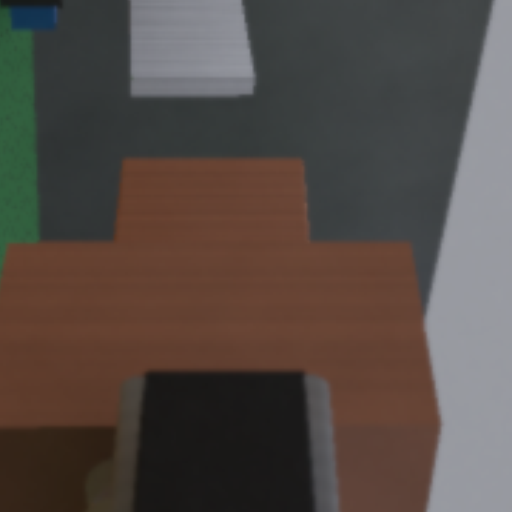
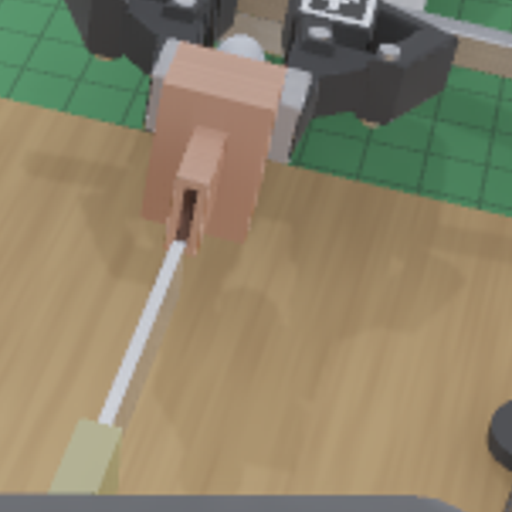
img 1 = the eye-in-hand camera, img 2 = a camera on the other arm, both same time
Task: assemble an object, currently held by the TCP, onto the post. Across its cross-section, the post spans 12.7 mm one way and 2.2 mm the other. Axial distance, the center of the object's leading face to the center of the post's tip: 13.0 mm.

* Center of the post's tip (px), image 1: (193, 86)
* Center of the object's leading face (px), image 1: (213, 182)
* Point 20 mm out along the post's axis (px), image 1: (205, 220)
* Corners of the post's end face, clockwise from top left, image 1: (131, 77), (254, 77), (253, 95), (131, 95)
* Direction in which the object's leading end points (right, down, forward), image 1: [-0.02, -0.56, 0.83]
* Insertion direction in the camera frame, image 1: [-0.10, -0.53, 0.84]
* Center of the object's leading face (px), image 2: (185, 217)
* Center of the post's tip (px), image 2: (176, 269)
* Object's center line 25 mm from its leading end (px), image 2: (211, 147)
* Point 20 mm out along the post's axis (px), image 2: (203, 202)
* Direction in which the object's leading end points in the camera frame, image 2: [-0.21, 0.66, -0.72]
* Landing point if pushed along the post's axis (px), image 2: (167, 261)
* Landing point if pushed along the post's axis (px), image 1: (204, 99)

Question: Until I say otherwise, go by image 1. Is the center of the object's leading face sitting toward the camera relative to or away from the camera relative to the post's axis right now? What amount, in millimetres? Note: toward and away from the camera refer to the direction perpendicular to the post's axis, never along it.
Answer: Away, 1.8 mm

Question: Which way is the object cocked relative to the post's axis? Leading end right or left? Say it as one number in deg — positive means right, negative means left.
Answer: 5

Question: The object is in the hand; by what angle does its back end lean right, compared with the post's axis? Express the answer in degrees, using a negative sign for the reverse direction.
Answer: -5

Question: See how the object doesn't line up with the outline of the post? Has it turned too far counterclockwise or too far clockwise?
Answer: counterclockwise

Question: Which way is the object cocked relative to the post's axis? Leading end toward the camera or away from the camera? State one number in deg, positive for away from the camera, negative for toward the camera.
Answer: -2

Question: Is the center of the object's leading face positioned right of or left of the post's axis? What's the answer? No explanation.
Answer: Right

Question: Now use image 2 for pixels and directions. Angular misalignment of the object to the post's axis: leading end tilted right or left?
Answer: Right
